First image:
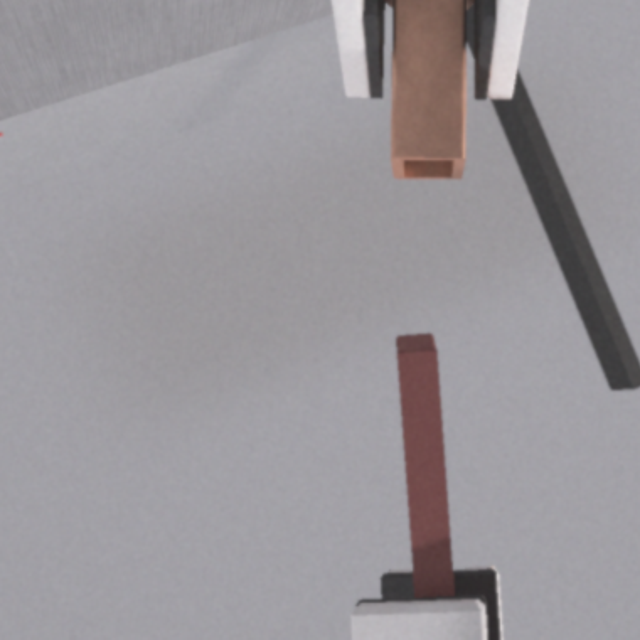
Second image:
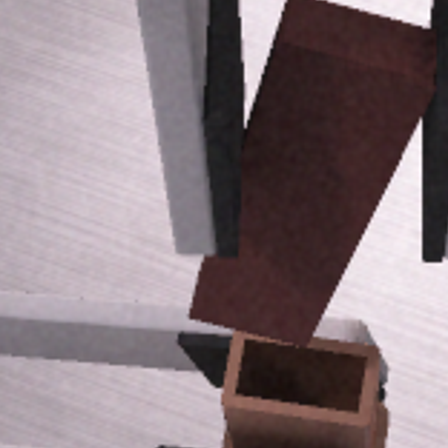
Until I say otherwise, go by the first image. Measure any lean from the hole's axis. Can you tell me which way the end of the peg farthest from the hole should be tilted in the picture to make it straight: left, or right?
Left

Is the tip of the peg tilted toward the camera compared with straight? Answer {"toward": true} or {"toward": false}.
{"toward": true}

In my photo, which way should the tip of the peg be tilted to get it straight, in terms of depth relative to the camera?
Away from the camera

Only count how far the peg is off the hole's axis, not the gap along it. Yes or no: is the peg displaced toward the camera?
Yes

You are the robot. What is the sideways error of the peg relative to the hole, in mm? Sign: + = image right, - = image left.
-1.3 mm
